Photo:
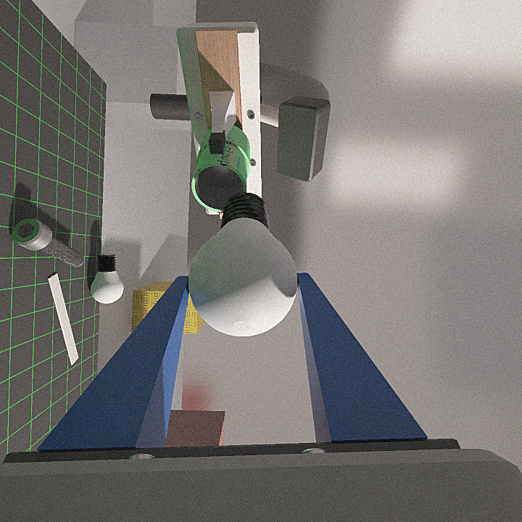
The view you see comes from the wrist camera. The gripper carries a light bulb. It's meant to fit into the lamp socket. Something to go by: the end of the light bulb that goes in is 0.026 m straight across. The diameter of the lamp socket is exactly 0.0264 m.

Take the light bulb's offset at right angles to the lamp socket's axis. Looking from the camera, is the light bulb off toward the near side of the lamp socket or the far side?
Far side
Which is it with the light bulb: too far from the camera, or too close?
Too far from the camera, 11 mm.
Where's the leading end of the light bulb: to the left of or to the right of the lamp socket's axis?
right
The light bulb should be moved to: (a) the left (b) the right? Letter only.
a
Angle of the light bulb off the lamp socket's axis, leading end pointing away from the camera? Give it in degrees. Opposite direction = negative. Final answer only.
0
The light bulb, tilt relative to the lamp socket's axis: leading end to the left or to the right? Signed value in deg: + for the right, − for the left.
0
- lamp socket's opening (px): (219, 188)
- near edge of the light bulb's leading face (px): (248, 192)
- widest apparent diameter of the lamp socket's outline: 49 px
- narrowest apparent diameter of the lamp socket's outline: 43 px
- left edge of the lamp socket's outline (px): (194, 185)
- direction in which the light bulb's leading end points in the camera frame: [-0.02, -0.67, 0.74]
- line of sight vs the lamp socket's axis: 29°
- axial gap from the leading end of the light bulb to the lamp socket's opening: 0.001 m
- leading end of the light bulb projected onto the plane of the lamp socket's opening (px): (245, 209)
